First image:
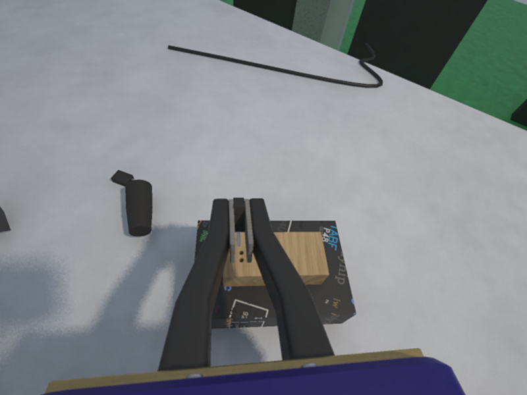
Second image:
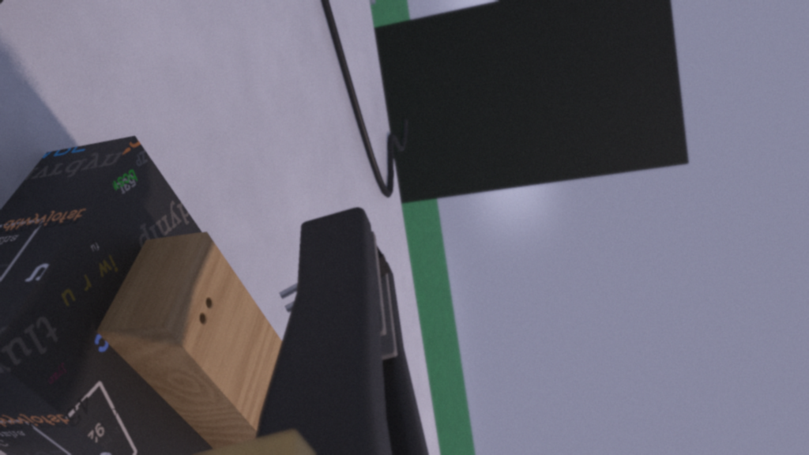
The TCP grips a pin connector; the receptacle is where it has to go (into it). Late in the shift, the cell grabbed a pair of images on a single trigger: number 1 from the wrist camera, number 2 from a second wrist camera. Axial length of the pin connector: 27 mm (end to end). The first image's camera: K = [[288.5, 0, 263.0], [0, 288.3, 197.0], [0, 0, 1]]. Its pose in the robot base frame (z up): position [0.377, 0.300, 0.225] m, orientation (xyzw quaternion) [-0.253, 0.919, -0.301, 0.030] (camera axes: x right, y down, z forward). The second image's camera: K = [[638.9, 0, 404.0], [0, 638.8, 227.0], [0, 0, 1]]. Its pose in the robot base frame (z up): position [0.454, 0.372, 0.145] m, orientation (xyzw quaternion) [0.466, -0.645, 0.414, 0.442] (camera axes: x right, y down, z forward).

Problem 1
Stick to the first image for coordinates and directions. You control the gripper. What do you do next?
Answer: Swing the pin connector's tail end 3 degrees to the right and 31 degrees toward the viewer, pivoting on its tip. Shift the pin connector 2.2 mm to the right and 2.3 mm away from the viewer. Then push it straight in.

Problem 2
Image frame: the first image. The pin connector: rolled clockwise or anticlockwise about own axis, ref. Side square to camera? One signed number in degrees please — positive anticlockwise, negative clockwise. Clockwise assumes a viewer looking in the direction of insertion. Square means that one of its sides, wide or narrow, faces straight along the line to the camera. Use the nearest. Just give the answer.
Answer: 3
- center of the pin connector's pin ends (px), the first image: [238, 243]
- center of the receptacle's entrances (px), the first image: [241, 256]
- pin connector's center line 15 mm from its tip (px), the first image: [238, 220]
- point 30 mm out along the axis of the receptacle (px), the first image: [243, 234]
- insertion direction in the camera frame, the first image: [-0.10, 0.57, 0.82]
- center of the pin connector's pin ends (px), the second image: [283, 302]
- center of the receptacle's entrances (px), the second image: [206, 310]
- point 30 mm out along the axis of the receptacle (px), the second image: [312, 299]
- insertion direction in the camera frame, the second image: [-0.96, 0.12, 0.27]
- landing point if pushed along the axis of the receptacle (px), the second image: [199, 311]
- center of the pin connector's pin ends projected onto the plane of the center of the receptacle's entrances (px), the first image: [237, 259]
